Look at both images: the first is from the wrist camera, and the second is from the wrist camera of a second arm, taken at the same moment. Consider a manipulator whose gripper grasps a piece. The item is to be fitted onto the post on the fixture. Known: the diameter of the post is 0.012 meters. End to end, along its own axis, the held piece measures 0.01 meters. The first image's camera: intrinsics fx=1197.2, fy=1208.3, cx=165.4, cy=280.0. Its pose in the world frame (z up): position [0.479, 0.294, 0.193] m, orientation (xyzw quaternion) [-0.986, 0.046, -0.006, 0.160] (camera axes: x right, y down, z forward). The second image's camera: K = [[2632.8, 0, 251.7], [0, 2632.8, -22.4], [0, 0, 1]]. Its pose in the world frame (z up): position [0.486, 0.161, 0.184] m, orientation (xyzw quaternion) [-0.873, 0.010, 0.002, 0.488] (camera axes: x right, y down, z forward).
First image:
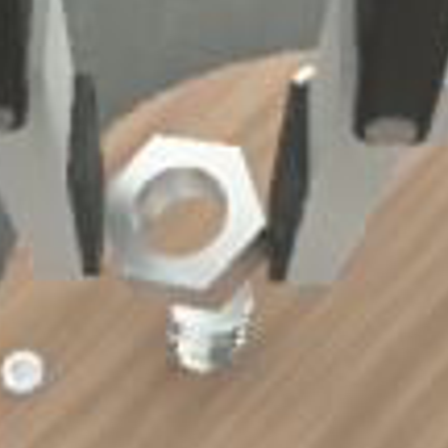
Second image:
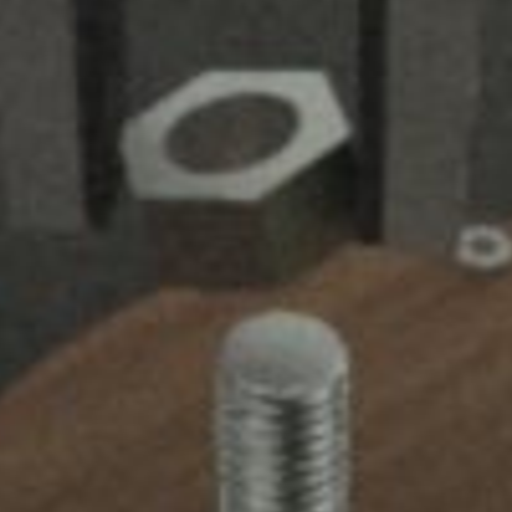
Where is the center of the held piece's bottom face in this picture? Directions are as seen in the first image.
[194, 239]
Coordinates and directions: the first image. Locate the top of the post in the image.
[210, 293]
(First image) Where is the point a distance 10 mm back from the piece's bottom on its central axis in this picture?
[180, 211]
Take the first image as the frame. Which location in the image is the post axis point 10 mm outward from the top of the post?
[213, 269]
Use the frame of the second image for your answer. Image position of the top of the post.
[281, 350]
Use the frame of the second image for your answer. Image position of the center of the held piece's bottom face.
[255, 226]
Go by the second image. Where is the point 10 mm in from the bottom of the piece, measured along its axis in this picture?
[231, 134]
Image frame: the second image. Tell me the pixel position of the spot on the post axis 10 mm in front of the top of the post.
[280, 262]
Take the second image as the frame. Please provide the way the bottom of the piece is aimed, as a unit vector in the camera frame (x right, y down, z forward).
[0.21, 0.85, 0.48]
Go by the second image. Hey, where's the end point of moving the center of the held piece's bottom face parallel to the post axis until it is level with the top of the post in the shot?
[257, 321]
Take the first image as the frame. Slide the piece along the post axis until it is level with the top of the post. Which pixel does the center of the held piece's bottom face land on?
[192, 266]
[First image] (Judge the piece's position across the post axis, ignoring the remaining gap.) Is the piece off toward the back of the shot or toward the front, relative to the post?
Toward the back
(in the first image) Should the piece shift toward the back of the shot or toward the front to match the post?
Toward the front
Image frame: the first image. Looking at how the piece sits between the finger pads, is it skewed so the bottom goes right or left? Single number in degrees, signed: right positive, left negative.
11
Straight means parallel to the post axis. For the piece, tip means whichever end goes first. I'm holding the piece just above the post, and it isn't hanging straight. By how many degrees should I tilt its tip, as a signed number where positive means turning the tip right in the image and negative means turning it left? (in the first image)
-11°
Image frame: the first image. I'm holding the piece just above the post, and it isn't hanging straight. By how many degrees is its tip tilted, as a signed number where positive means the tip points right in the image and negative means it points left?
11°
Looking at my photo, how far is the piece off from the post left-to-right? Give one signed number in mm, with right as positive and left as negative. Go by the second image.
-2.2 mm
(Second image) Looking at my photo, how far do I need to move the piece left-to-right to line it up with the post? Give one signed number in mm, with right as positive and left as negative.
+2.2 mm
